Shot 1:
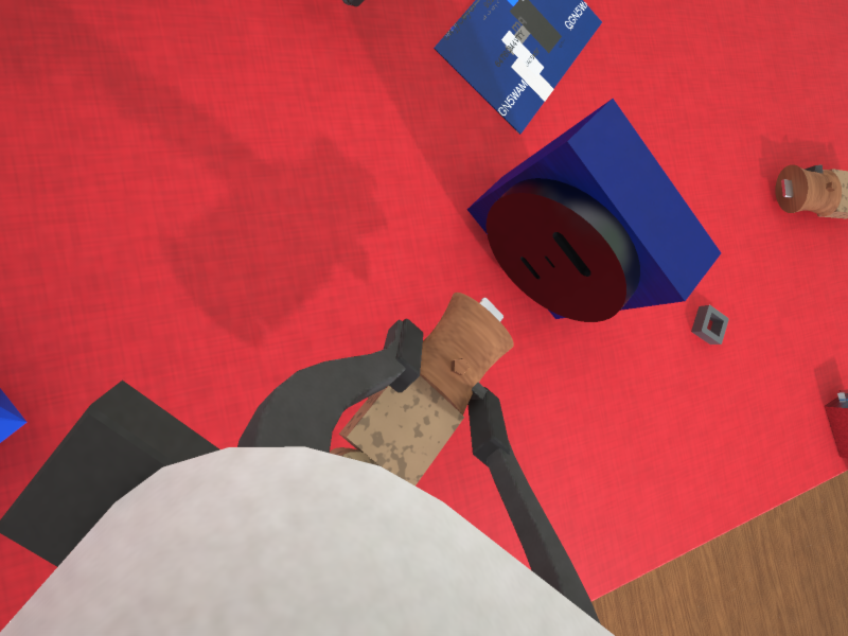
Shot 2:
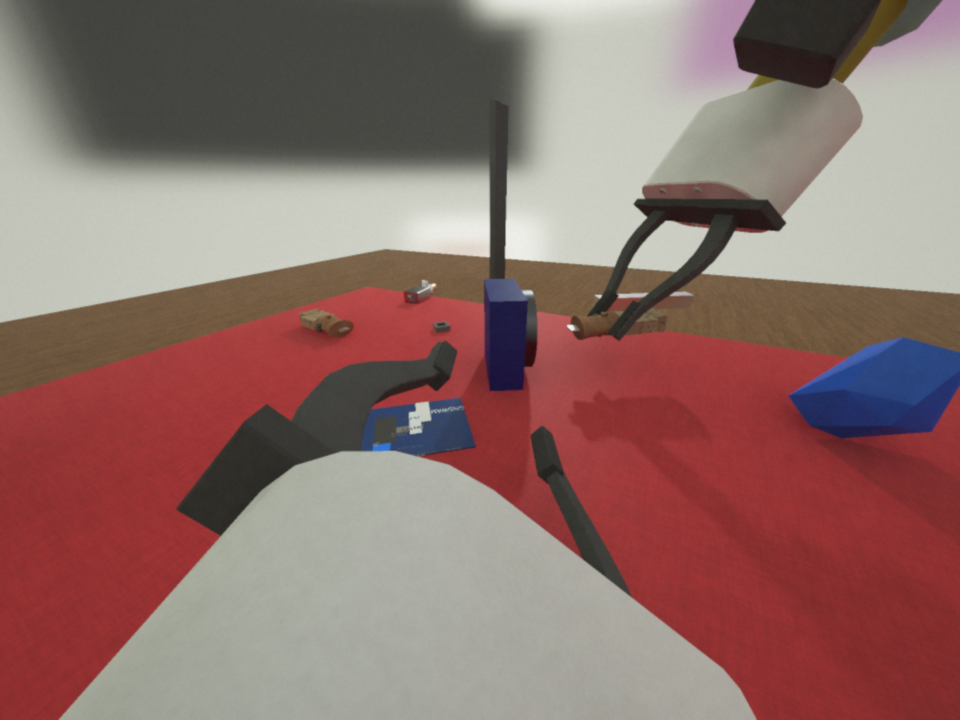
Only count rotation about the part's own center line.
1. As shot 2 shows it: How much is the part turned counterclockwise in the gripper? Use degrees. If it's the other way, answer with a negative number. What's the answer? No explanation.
-0.7
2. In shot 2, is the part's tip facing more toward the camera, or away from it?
Toward
